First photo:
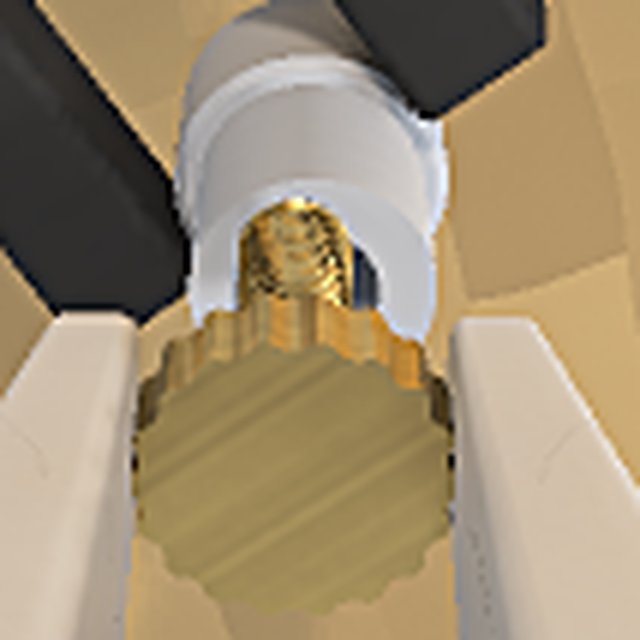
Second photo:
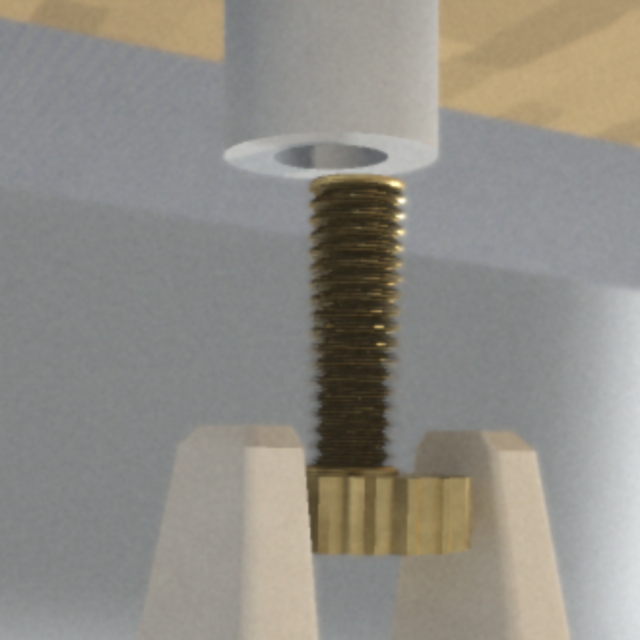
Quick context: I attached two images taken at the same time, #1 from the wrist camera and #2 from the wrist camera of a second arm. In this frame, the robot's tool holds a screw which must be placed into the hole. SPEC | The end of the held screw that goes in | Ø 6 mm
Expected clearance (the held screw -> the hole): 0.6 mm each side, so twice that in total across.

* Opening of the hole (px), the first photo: [313, 292]
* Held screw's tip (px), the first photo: [295, 247]
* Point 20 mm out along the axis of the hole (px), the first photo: [317, 498]
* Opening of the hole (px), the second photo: [330, 157]
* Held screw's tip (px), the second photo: [357, 181]
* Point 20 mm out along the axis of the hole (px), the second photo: [330, 477]
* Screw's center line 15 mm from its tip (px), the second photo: [352, 432]
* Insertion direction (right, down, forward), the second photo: [0.00, -1.00, 0.03]
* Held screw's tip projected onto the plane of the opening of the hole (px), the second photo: [357, 144]
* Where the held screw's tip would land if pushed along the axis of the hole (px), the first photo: [295, 228]
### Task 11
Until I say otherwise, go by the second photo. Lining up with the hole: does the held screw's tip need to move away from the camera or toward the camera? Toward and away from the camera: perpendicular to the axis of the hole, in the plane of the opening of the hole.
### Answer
Away
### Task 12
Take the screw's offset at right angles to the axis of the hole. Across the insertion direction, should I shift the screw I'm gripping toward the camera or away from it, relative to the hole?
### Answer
I should shift it away from the camera.
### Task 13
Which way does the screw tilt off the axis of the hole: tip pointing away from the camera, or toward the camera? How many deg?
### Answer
1° toward
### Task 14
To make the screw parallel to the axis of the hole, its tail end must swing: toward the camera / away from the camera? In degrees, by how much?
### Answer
1° toward
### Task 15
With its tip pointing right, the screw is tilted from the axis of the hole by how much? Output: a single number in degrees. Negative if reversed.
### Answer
1
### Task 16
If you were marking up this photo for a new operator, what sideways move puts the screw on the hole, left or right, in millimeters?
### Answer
Left, 1.6 mm
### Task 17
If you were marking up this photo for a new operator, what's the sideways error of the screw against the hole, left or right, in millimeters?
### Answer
Right, 1.6 mm
